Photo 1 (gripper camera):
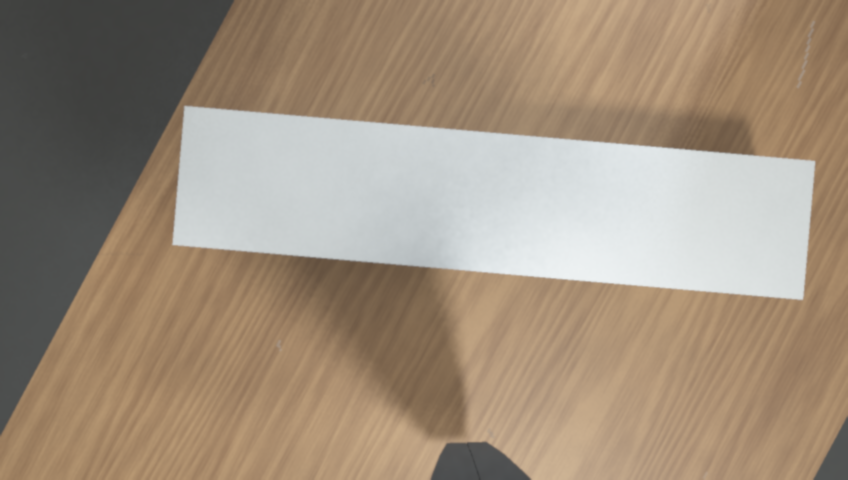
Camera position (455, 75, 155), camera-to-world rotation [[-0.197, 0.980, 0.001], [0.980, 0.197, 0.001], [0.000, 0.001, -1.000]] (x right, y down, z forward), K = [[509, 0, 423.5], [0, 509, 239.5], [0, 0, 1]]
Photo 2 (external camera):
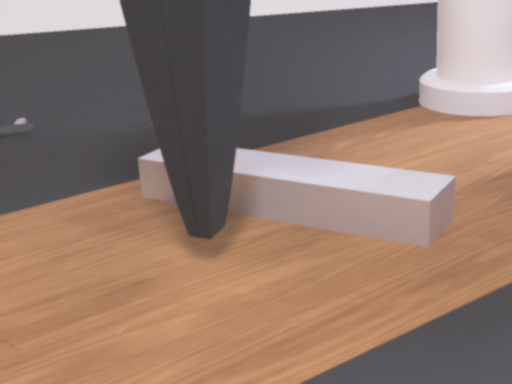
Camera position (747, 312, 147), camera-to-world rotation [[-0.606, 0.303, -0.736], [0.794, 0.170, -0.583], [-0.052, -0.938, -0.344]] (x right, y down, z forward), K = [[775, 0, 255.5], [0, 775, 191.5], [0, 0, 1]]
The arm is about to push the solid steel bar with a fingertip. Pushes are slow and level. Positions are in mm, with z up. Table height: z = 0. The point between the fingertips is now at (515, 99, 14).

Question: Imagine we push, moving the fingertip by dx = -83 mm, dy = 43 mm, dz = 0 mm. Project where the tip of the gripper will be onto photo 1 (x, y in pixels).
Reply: (678, 203)

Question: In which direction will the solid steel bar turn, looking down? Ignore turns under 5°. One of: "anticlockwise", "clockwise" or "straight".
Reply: anticlockwise
